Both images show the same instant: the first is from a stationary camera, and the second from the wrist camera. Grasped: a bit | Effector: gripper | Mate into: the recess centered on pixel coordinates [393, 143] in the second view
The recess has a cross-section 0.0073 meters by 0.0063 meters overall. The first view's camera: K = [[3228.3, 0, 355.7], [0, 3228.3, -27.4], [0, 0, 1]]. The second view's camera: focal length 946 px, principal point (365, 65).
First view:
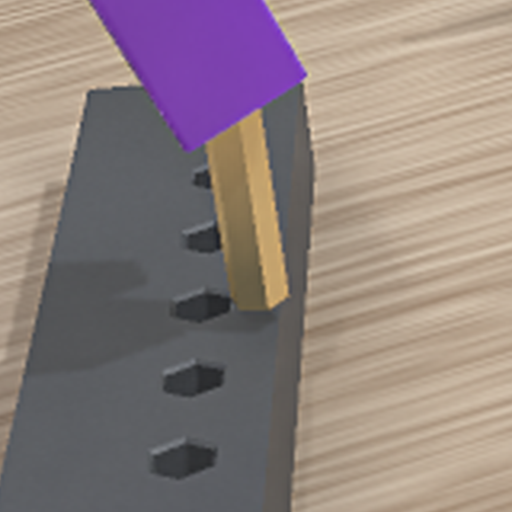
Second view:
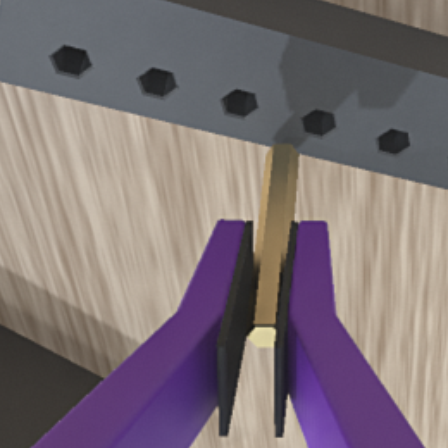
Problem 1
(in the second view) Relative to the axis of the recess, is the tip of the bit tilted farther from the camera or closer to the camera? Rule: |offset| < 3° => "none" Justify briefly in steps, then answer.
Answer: If it were straight, the bit would be seen about 43° from end-on
It's seen about 43° from end-on
Its rear end leans 43 - 43 = 0°
So: none
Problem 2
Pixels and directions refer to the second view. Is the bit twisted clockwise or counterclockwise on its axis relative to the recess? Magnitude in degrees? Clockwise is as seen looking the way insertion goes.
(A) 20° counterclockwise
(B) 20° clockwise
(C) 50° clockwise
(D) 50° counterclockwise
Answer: A
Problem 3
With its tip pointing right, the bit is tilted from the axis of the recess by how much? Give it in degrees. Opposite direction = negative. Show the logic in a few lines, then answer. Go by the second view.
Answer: Tip at (282, 153)
30 mm back along its center line: (271, 270)
If it were straight, that would be at (280, 272)
The difference has a component of 9.1 px left
At about 5.81 px/mm, that's 9.1 / 5.81 = 1.6 mm
Its rear end leans asin(1.6 / 30) = 3° that way, so its tip points right
So: 3
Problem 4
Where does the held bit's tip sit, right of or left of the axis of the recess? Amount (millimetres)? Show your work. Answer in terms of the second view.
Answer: Tip at (282, 153), recess at (393, 143)
Gap along the axis ≈ 2.8 mm
Pushed straight in, it lands at (283, 143)
Its miss has a component of 110.8 px left
Scale that way ≈ 4.98 px/mm
Offset = 110.8 / 4.98 = 22.2 mm
So: Left, 22.2 mm
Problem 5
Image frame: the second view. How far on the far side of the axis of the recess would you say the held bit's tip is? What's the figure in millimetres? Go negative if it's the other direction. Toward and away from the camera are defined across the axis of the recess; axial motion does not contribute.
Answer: -1.6
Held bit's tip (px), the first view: (260, 298)
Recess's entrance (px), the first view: (211, 236)
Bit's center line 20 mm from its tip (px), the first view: (234, 139)
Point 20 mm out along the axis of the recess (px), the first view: (186, 81)
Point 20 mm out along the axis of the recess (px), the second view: (402, 216)
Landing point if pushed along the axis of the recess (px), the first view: (263, 320)
